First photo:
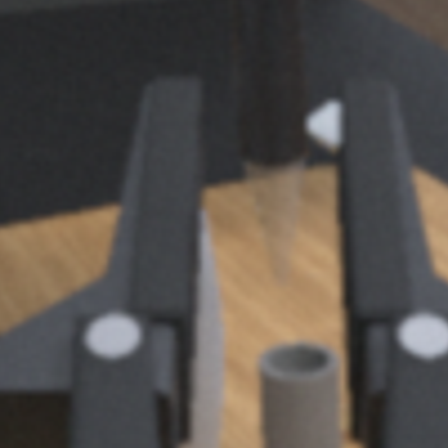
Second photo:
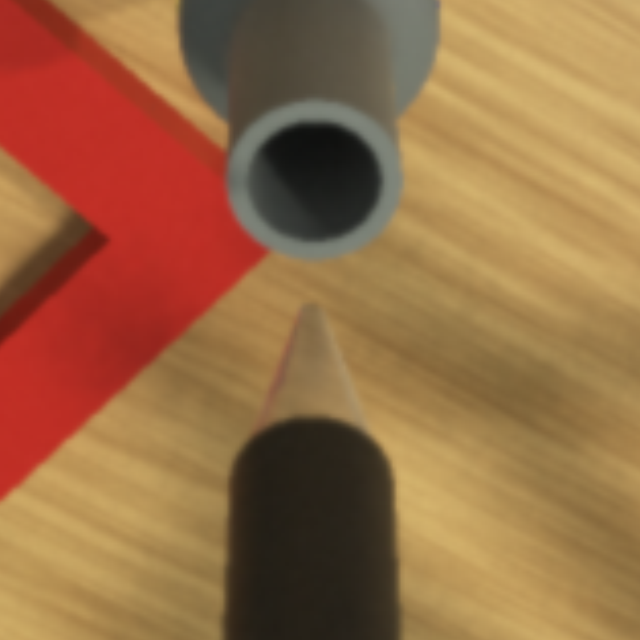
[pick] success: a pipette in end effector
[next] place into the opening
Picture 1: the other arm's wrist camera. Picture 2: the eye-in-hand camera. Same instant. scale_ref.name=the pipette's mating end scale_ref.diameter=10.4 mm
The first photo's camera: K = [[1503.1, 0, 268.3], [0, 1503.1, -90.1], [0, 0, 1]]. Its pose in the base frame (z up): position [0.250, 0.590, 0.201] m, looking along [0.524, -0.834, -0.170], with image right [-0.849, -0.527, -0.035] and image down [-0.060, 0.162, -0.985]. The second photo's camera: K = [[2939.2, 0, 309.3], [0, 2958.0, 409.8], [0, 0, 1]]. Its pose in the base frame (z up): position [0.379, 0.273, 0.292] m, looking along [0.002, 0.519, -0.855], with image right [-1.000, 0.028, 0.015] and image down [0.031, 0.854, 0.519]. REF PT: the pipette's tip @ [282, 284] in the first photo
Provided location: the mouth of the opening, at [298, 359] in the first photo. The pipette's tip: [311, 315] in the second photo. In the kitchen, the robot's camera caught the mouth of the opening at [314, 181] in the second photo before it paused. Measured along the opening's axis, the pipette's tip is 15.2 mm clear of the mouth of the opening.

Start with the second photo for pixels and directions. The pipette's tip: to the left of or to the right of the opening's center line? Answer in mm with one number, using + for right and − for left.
-0.6
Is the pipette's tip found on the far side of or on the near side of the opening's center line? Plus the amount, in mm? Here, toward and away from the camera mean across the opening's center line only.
Far side, 3.7 mm
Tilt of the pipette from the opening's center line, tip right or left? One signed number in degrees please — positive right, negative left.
1
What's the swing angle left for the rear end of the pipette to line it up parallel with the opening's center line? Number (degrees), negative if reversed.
-1
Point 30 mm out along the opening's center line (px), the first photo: [293, 196]
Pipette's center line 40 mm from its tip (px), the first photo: [269, 58]
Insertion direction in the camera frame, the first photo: [0.03, 0.98, 0.17]
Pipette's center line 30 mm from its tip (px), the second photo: [311, 536]
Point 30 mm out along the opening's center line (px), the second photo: [321, 371]
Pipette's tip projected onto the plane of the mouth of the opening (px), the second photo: [308, 222]
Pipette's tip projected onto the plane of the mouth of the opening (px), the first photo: [285, 367]
